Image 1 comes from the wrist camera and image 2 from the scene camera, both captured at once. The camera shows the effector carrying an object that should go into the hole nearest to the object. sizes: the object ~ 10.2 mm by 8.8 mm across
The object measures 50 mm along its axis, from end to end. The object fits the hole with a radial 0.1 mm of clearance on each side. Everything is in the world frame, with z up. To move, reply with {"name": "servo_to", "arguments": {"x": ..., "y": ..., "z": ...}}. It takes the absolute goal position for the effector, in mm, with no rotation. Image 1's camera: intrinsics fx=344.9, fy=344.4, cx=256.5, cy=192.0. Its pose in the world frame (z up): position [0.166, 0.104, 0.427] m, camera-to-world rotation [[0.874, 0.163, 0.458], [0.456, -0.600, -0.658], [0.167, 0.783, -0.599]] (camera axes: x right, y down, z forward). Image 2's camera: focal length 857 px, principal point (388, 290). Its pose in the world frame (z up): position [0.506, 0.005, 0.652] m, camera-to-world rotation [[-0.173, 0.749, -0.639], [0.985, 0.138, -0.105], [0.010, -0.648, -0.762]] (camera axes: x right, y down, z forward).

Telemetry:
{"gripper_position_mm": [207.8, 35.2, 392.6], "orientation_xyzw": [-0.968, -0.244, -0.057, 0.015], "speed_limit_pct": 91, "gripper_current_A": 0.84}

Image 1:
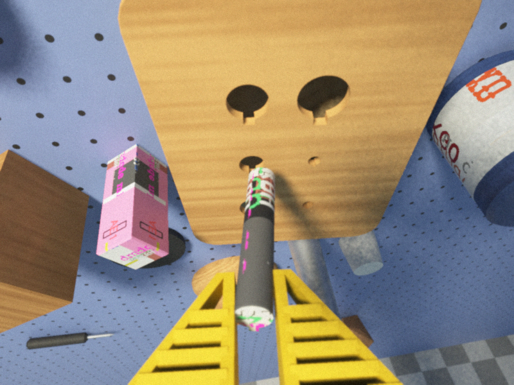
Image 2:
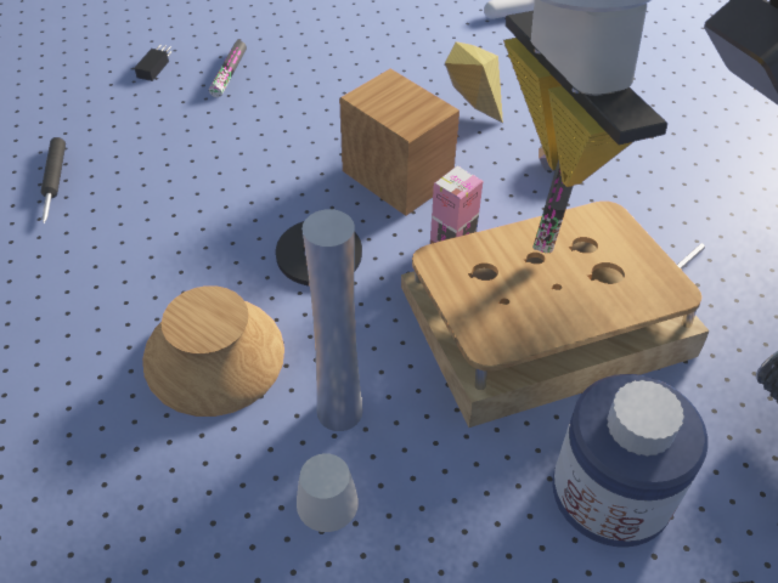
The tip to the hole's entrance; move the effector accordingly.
{"name": "servo_to", "arguments": {"x": 207.0, "y": 32.4, "z": 384.3}}
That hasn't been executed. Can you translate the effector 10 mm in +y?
{"name": "servo_to", "arguments": {"x": 207.8, "y": 45.2, "z": 392.6}}
